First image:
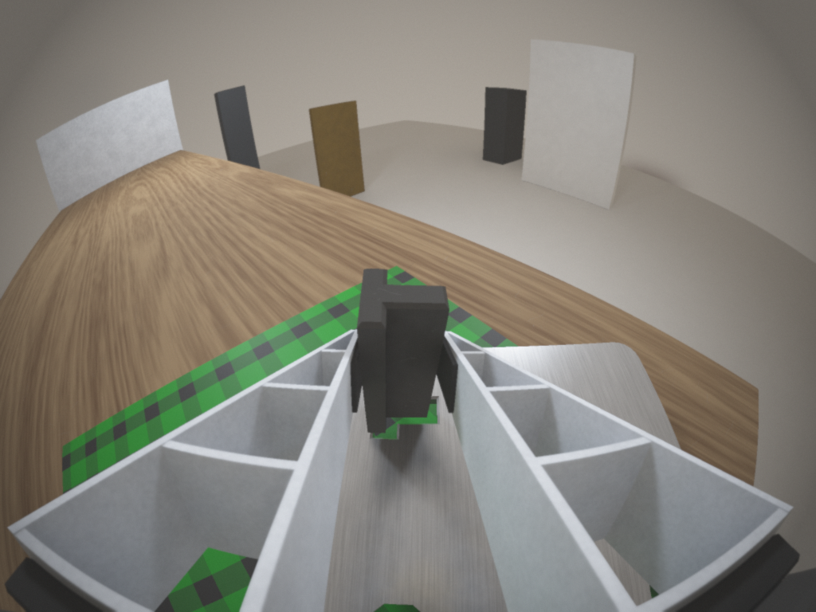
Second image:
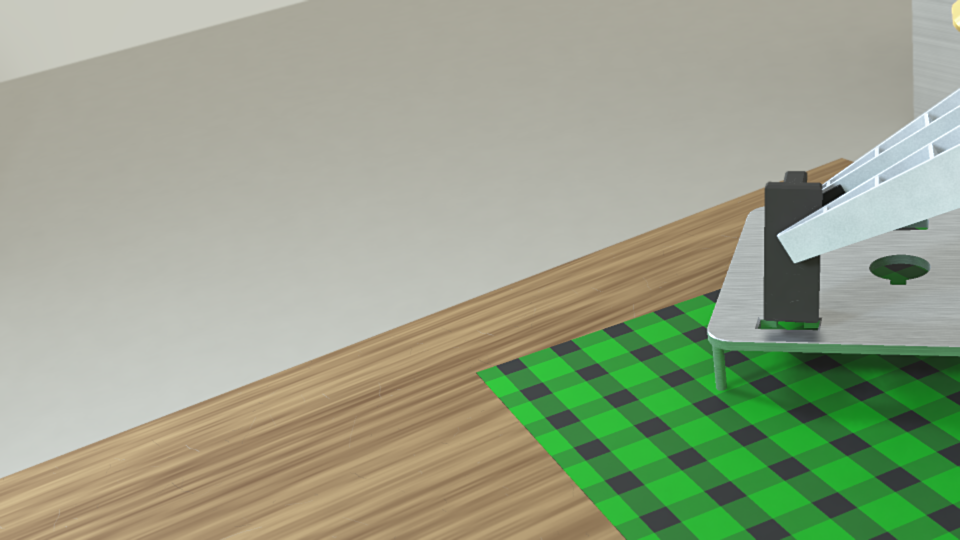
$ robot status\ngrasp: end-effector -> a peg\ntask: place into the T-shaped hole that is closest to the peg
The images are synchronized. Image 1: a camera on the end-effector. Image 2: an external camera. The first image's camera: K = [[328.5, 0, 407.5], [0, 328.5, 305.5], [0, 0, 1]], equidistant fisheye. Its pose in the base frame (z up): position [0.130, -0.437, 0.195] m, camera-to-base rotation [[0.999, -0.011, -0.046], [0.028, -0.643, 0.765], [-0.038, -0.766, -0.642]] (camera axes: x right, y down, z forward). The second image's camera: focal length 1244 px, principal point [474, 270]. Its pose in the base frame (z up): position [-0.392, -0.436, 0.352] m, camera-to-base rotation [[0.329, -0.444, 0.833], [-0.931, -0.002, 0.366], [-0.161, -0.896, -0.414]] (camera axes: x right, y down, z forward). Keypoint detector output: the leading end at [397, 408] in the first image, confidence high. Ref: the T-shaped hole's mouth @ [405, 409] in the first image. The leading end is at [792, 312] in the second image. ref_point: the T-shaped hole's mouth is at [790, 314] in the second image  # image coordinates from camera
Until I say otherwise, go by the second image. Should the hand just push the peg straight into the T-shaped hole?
Not yet. Tilt the peg's rear end 4.2° left and 4.8° to the near side, pivoting on its leading end. Twist it 3.2° clockwise, as seen from its rear end. Shift the peg 3 mm to the far side. Then guide it straight in.

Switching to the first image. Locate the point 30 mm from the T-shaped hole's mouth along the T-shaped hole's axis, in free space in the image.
[402, 365]

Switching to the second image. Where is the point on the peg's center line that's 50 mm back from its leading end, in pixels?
[794, 208]

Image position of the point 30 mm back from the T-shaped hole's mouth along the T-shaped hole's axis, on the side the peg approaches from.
[787, 255]

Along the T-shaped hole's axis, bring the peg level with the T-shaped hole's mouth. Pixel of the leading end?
[792, 318]

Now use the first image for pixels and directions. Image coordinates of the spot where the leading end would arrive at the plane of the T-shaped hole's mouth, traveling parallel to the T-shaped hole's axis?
[397, 412]

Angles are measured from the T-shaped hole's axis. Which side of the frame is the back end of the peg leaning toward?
Right
